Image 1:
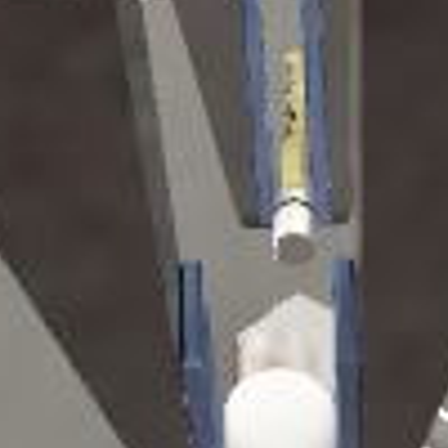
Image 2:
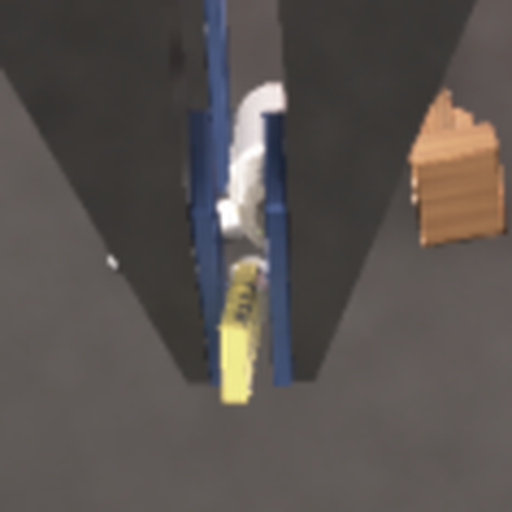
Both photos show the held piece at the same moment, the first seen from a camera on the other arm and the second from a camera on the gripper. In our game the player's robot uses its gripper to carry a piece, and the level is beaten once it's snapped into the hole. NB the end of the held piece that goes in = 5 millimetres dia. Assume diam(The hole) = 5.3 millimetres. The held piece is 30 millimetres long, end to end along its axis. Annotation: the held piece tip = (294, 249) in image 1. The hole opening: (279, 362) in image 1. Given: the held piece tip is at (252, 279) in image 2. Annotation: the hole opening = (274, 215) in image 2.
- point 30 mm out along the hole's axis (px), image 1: (274, 200)
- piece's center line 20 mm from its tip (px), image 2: (241, 332)
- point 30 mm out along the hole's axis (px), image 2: (270, 311)
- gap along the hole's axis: 20.4 mm
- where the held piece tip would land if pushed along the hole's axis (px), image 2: (256, 216)
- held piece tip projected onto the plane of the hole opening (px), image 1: (298, 362)

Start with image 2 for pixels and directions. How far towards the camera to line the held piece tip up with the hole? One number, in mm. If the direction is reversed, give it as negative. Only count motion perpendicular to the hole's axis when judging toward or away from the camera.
+0.3

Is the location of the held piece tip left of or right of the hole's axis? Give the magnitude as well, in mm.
2.2 mm left

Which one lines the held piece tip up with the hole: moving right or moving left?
right

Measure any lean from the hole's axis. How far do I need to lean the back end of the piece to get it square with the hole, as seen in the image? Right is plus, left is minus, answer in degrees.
2°

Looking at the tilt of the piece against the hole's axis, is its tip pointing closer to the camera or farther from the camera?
farther

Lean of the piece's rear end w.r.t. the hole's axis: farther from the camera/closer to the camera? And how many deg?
6 degrees closer

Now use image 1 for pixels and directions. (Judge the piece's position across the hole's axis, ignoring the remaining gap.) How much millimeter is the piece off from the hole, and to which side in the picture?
2.2 mm to the right

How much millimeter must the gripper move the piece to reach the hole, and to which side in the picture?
2.2 mm to the left
